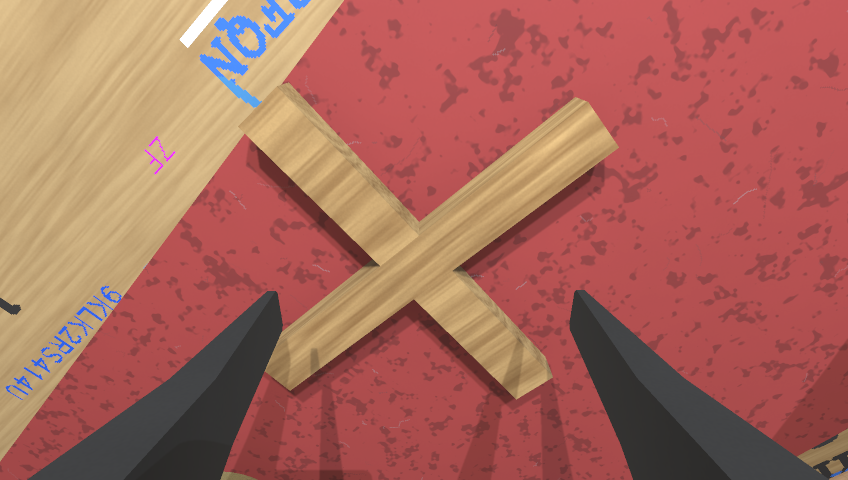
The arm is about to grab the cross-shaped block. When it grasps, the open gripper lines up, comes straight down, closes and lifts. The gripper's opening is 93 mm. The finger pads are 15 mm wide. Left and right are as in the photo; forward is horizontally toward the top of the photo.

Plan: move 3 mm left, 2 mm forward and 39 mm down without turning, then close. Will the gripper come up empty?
No

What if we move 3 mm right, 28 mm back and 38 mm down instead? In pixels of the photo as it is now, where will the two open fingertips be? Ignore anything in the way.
(323, 312) and (542, 312)
